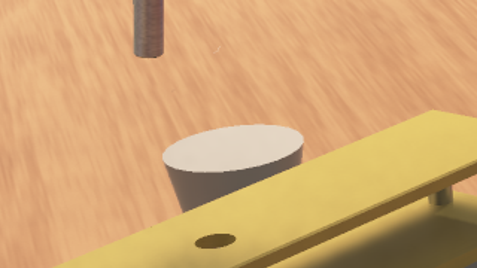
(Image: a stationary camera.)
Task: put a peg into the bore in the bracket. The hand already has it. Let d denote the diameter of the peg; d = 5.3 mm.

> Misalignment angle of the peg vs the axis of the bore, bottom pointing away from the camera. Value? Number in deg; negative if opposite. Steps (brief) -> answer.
If it were straight, the peg would be seen about 75° from end-on
It's seen about 73° from end-on
Its upper end leans 75 - 73 = 2° closer to the camera, so its bottom points farther from the camera
Final answer: 2
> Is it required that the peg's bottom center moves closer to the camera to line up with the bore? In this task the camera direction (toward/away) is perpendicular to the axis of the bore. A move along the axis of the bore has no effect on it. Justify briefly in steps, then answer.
Bottom at (148, 54), bore at (215, 241)
Gap along the axis ≈ 31.2 mm
Pushed straight in, it lands at (173, 221)
Its miss has a component of 25.3 px farther from the camera
Scale that way ≈ 1.91 px/mm
Offset = 25.3 / 1.91 = 13.2 mm
Final answer: Yes
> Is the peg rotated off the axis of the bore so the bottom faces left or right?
Left
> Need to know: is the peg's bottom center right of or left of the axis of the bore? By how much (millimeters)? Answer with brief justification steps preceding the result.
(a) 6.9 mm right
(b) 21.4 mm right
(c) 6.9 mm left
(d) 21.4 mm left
Bottom at (148, 54), bore at (215, 241)
Gap along the axis ≈ 31.2 mm
Pushed straight in, it lands at (173, 221)
Its miss has a component of 38.7 px left
Scale that way ≈ 5.64 px/mm
Offset = 38.7 / 5.64 = 6.9 mm
Final answer: c
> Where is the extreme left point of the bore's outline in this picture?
(194, 244)
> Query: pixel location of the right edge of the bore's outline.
(236, 238)
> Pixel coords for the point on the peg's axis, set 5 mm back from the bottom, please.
(148, 26)
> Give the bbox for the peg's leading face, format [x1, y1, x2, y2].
[133, 50, 163, 58]
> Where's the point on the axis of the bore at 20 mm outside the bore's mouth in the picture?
(199, 132)
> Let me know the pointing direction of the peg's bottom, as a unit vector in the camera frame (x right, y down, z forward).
[0.00, 0.91, 0.42]
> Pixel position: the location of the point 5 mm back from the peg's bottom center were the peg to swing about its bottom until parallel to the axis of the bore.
(144, 26)
